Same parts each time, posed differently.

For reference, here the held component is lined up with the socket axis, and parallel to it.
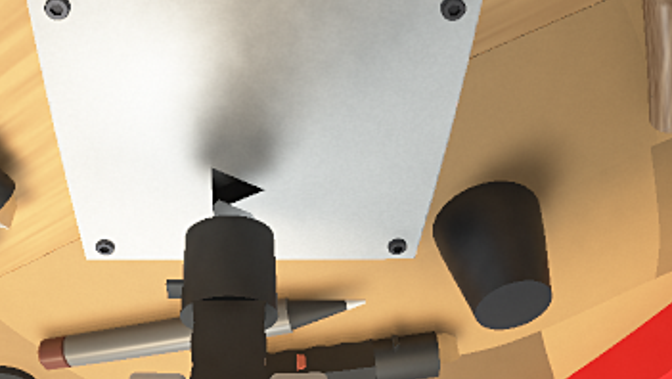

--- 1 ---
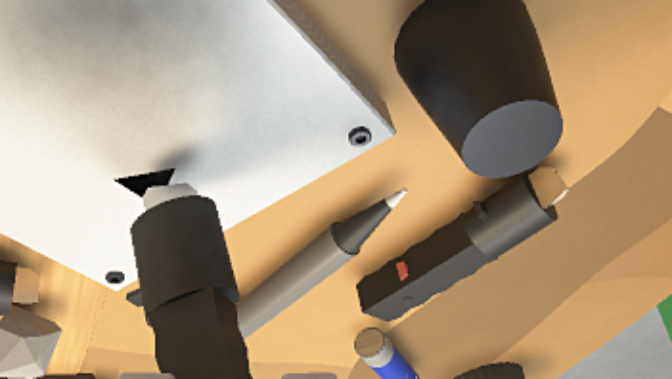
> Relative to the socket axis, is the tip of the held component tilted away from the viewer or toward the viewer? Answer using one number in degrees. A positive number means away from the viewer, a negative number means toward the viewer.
-3
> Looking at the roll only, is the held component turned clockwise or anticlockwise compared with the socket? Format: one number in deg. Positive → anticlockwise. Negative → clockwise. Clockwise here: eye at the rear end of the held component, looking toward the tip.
-14
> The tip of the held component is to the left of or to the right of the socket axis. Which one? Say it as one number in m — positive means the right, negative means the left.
0.0035
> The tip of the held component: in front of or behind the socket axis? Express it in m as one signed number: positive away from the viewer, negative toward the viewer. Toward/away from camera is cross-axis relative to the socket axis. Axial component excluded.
-0.0025
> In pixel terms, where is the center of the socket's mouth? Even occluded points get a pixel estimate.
[148, 185]

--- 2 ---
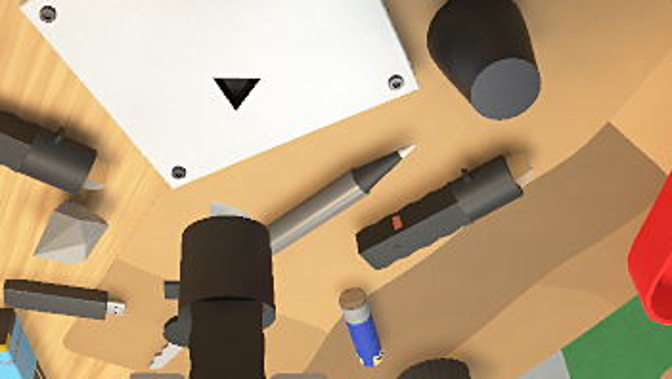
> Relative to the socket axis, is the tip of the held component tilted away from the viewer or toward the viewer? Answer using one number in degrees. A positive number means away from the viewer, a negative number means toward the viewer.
0
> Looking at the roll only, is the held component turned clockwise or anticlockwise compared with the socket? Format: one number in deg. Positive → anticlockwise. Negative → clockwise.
-29
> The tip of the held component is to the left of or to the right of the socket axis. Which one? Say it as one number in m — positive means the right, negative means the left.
-0.0026
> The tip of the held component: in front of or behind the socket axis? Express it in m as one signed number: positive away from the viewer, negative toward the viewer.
-0.0055
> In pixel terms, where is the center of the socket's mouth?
[236, 89]

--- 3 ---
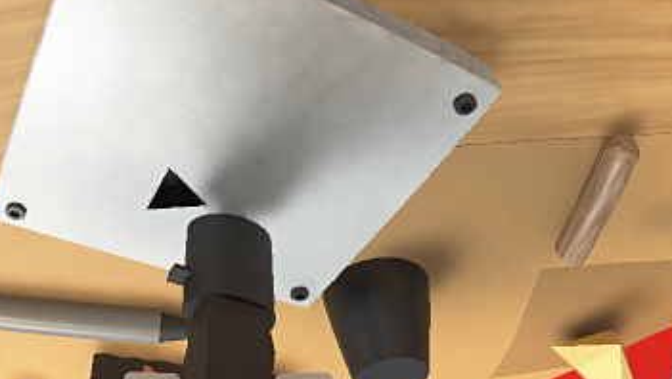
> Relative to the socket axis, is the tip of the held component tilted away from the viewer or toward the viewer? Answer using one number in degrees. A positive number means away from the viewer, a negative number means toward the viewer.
0
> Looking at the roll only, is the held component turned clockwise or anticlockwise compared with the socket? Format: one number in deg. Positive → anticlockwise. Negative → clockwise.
0
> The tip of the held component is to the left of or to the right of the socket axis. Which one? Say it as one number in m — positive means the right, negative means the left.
0.0110
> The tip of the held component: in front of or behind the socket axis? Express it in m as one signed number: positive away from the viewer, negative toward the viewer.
0.0037
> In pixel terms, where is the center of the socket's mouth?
[174, 194]

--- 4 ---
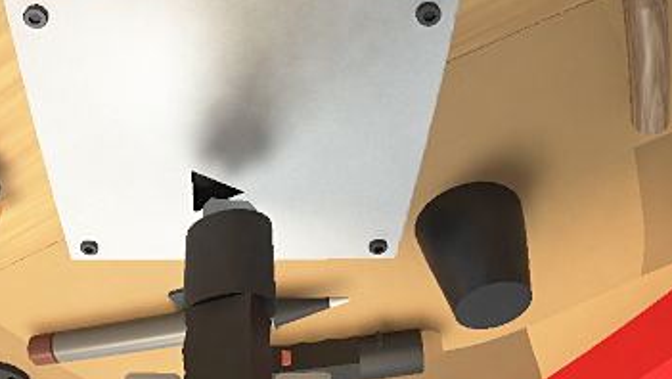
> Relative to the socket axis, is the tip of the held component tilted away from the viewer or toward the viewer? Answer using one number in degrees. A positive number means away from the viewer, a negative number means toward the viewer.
-1
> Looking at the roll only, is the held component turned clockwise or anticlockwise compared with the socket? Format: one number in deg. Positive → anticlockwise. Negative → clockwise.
24
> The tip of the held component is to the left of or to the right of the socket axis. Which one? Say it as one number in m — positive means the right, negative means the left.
0.0038
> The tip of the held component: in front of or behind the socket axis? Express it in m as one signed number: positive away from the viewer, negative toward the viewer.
-0.0036
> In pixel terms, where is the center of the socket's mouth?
[210, 192]

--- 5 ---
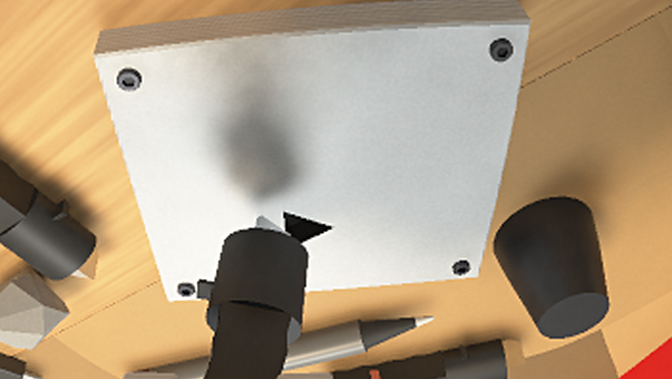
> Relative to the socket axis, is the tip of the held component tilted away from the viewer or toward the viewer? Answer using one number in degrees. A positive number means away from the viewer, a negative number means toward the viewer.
6
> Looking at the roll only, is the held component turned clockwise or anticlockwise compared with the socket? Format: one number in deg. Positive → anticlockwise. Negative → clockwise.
-13
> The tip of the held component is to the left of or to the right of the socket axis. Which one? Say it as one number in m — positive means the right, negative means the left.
-0.0068
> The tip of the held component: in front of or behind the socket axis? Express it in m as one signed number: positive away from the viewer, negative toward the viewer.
-0.0078
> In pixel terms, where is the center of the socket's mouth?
[301, 230]

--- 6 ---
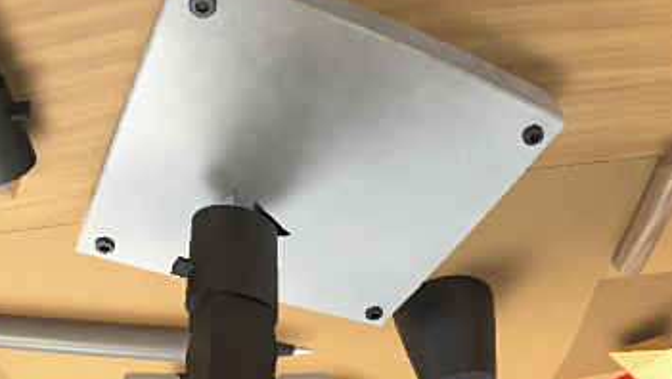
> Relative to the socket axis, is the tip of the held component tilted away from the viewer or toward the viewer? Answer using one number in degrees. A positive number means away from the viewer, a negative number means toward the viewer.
-4
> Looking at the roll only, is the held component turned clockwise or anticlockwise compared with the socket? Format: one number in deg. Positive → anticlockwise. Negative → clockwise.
-5
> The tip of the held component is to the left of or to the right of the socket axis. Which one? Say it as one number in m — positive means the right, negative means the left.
-0.0047
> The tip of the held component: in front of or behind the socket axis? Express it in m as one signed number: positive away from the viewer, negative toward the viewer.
-0.0083
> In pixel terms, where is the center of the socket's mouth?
[259, 226]

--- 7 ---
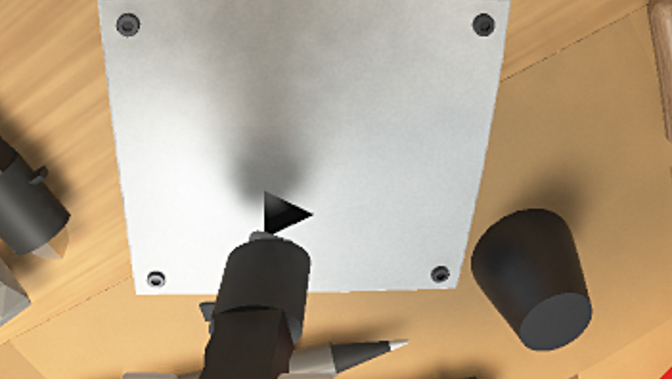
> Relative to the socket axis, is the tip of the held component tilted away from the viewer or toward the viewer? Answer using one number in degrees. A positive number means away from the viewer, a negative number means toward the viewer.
-1
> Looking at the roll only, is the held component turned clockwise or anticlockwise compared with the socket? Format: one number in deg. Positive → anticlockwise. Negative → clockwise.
14
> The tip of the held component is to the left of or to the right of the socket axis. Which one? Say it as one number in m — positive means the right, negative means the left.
-0.0023
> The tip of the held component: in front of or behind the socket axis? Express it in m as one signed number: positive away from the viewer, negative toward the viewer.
0.0011
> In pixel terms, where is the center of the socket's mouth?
[281, 215]
